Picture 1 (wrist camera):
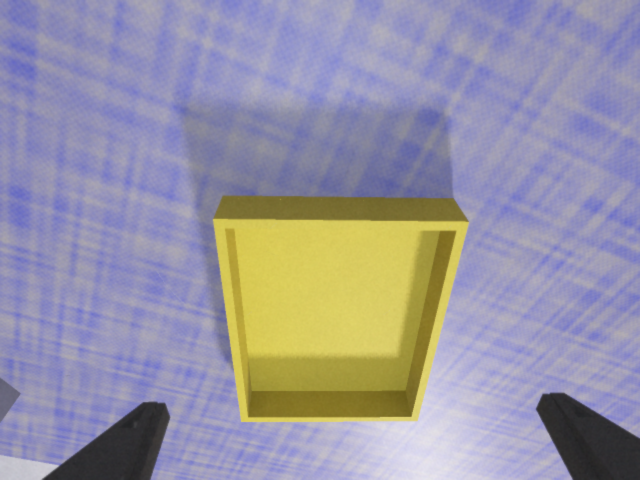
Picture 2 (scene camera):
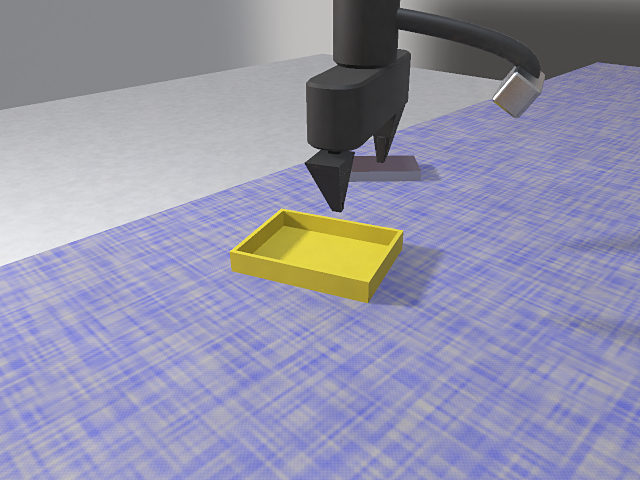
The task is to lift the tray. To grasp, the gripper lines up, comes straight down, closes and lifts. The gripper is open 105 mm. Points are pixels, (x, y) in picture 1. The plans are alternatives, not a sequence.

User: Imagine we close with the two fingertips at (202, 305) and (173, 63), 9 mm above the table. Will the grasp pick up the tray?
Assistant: No

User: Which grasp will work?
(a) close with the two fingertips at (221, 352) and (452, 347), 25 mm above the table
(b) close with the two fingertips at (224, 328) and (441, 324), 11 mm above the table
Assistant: (b)

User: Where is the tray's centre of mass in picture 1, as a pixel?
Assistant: (333, 318)
